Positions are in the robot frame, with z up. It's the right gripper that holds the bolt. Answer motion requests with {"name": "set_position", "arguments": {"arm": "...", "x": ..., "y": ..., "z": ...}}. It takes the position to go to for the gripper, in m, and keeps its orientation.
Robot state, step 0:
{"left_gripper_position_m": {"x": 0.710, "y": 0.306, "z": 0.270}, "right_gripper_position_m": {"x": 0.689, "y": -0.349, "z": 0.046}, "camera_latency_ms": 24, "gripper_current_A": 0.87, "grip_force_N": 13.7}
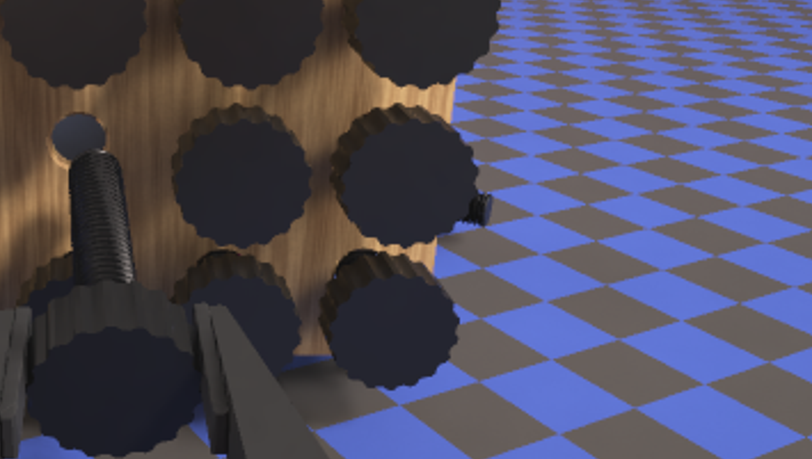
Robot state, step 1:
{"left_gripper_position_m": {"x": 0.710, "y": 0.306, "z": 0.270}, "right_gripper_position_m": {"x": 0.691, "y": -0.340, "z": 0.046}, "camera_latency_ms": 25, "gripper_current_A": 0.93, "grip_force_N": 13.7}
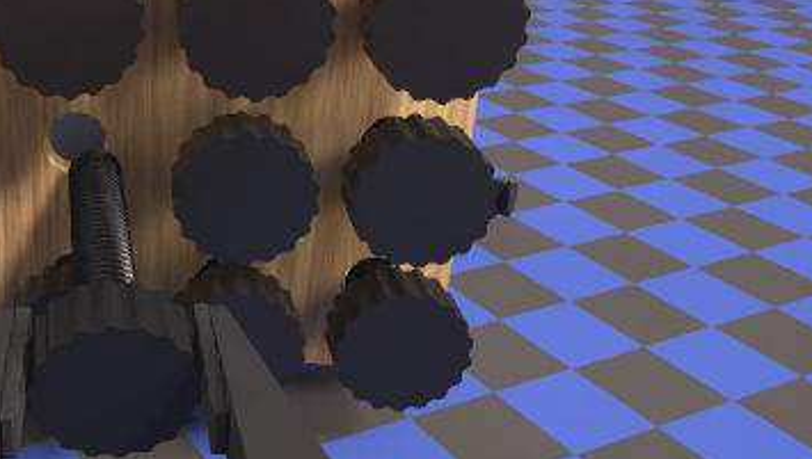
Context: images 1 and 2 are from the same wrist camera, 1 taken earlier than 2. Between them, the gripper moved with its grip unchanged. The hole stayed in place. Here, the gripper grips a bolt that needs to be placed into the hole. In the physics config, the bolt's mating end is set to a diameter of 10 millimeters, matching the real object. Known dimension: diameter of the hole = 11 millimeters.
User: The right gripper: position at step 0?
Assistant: {"x": 0.689, "y": -0.349, "z": 0.046}
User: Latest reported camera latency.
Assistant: 25 ms
